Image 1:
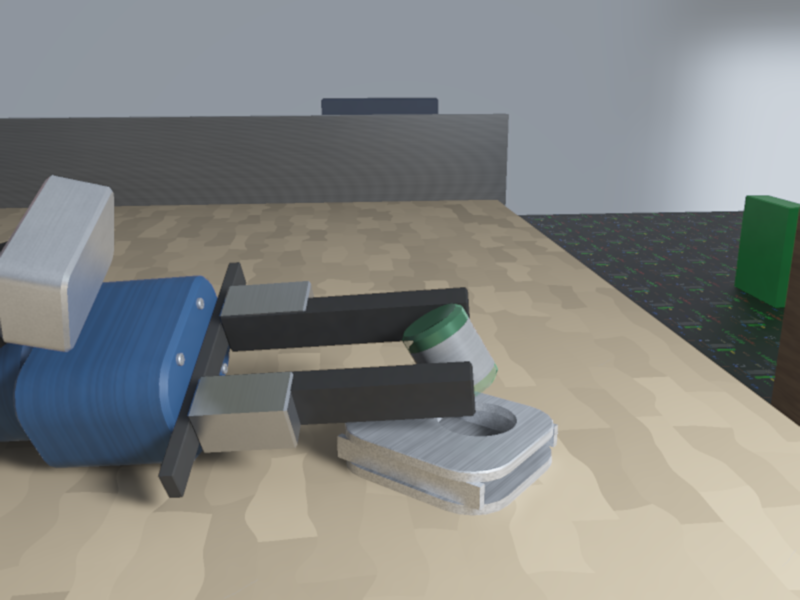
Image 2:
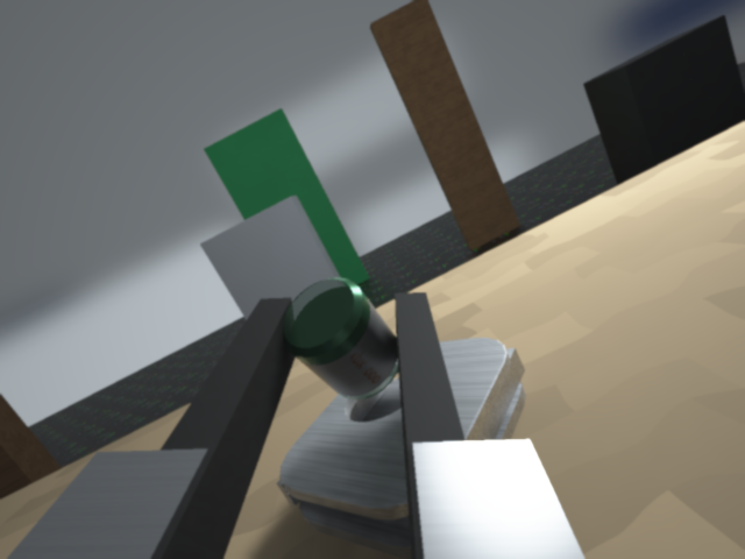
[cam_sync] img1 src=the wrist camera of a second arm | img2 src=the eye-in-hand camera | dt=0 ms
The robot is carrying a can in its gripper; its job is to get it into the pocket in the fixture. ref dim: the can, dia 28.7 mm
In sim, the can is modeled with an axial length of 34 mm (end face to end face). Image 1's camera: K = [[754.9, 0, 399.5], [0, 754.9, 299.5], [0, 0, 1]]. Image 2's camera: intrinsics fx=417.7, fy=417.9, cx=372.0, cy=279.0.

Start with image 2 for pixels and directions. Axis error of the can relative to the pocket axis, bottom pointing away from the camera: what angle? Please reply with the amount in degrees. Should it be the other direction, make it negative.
29
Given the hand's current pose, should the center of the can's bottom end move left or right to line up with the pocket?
right
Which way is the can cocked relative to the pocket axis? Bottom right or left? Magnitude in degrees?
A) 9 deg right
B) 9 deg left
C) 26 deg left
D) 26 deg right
A
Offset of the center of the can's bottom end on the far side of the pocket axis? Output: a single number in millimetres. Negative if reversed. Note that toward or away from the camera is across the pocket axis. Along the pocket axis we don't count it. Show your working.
Image 2: bottom at (366, 364), pocket at (384, 390)
Image 1: bottom at (470, 387), pocket at (476, 418)
Let g be the gap along the axis, d the offset away from image 2's camera, and s the offset to the right in image 2
s ≈ -1.2 mm
In image 2 it looks 11.1 mm out along the axis: 0.89 g + 0.46 d = 11.1
In image 1 it looks -3.2 mm across the axis (right is positive): 0.95 d + 0.32 s = -3.2
Solving: g = 14.0 mm, d = -3.0 mm
Answer: -3.0
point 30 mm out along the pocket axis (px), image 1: (478, 352)
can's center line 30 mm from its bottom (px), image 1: (434, 328)
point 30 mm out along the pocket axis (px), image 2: (347, 322)
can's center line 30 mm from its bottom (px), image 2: (325, 319)
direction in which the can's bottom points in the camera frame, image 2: [0.42, 0.60, 0.68]
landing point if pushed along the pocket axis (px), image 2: (383, 395)
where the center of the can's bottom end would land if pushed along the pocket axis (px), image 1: (469, 417)
